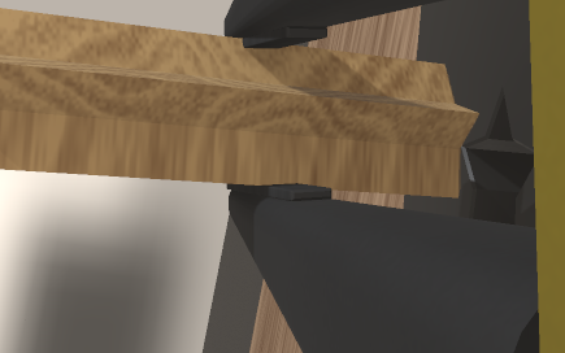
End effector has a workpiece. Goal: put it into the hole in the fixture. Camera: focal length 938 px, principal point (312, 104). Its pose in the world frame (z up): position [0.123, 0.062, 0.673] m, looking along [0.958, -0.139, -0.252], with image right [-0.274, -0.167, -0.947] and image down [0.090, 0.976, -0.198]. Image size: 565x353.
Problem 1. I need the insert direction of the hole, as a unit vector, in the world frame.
[-0.01, -0.10, -0.99]
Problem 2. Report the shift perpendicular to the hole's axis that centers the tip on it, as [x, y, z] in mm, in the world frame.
[1.4, 5.0, -0.5]
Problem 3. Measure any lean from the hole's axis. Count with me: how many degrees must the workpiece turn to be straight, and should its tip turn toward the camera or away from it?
8 degrees, toward the camera.
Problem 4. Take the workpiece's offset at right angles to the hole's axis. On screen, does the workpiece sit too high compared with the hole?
Yes
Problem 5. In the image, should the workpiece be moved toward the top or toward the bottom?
Bottom
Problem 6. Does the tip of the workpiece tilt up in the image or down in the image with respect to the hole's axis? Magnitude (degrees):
0 deg
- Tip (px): (444, 136)
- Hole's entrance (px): (494, 177)
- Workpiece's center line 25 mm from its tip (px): (275, 121)
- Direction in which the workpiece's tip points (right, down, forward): [0.92, 0.09, 0.39]
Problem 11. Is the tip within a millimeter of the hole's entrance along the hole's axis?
No
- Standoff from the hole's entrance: 8.6 mm
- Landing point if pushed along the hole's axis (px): (500, 141)
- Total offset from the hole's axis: 5.2 mm
